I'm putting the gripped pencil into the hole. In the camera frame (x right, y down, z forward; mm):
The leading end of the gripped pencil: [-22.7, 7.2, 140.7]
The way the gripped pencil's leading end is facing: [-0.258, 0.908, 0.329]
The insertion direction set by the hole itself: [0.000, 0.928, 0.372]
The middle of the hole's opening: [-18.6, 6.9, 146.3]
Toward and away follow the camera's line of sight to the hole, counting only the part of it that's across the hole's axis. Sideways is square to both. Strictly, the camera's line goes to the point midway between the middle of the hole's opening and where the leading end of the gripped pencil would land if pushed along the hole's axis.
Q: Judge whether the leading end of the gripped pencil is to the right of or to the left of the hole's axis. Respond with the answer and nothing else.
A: Left
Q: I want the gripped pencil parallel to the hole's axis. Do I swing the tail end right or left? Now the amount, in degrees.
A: 15 degrees left
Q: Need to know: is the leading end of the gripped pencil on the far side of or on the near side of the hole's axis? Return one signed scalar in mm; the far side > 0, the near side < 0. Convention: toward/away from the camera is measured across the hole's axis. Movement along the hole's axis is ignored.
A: -5
